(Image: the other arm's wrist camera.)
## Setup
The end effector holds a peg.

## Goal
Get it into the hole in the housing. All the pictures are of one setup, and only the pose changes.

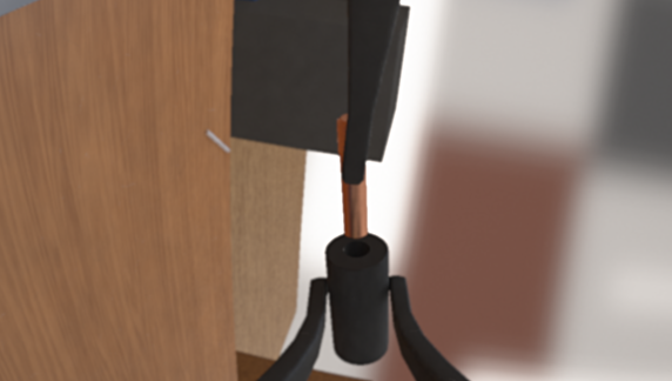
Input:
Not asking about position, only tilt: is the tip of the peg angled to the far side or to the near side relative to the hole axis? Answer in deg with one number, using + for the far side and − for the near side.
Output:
0.0
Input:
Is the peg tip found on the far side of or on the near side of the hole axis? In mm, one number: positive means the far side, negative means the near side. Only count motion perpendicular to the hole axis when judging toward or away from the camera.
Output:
0.0
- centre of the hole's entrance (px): [356, 249]

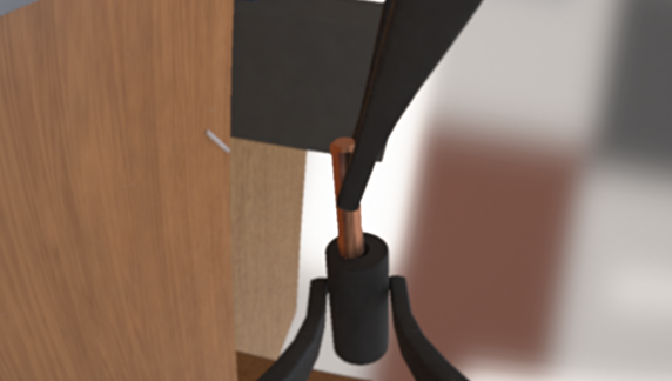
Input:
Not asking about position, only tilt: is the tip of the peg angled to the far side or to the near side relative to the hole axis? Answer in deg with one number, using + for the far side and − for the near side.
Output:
0.5
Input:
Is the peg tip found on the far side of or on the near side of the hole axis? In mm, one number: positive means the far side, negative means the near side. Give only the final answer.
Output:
-1.7
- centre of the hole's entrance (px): [356, 249]

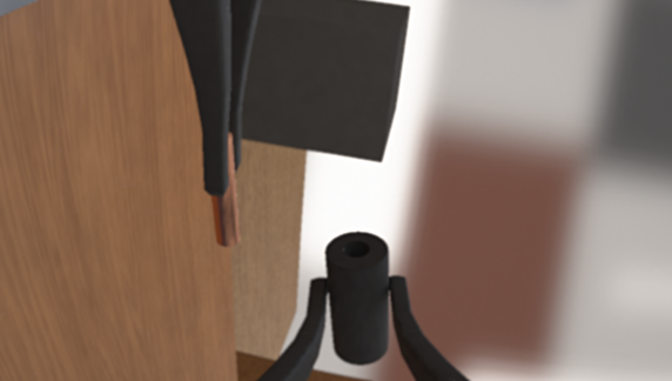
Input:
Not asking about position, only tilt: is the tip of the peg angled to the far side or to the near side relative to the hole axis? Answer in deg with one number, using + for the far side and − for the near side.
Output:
-0.6
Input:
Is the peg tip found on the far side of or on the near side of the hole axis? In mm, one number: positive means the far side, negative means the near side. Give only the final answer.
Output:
7.0
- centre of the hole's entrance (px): [356, 249]

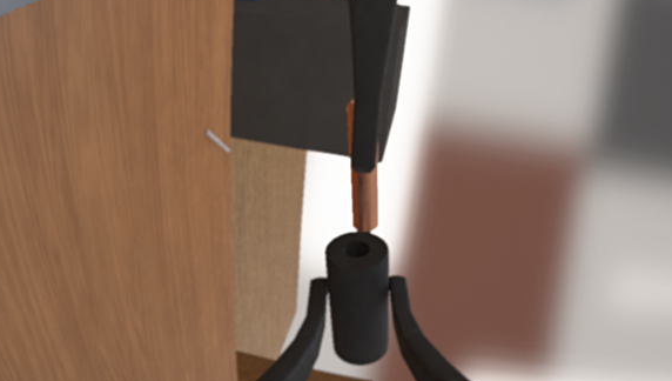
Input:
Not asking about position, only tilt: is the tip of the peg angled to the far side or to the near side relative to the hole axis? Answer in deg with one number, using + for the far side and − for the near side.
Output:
-2.1
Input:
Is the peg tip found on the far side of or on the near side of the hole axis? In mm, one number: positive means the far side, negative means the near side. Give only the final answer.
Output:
-5.2
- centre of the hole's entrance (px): [356, 249]

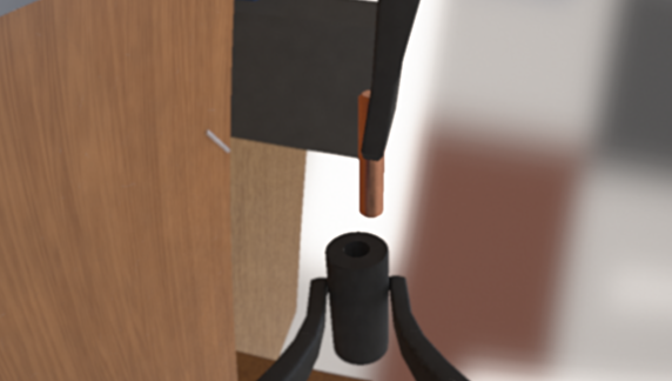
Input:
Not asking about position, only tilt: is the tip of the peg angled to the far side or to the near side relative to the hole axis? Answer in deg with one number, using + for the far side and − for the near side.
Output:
-1.2
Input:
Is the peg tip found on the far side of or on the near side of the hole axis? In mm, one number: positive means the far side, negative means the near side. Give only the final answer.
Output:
1.9
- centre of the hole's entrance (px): [356, 249]

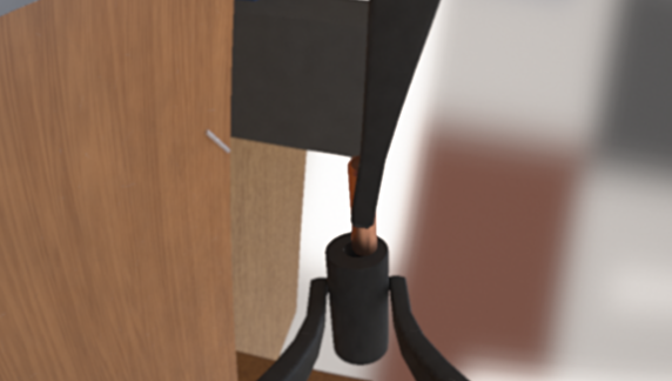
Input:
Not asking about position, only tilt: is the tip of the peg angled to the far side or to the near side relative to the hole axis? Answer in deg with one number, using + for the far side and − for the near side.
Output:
17.8
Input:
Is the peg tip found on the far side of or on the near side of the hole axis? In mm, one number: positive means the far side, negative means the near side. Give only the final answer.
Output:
-0.5
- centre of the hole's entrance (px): [356, 249]

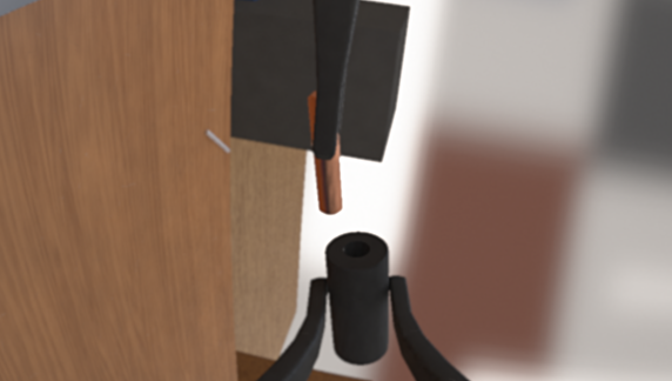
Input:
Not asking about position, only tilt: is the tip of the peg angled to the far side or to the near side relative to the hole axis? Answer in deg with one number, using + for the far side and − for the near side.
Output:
0.0
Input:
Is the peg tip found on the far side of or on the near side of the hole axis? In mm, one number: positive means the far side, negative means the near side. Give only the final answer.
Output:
4.4
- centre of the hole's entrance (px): [356, 249]

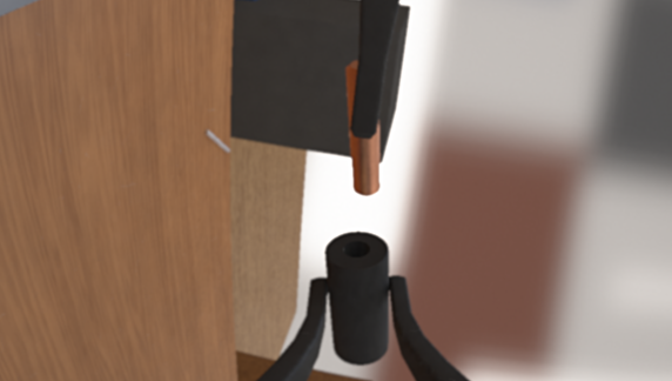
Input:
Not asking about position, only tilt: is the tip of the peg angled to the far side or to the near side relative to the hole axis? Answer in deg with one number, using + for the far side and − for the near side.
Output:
6.1
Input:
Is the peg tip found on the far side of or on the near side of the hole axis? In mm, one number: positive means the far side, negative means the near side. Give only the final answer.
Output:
-3.4
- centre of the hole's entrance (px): [356, 249]
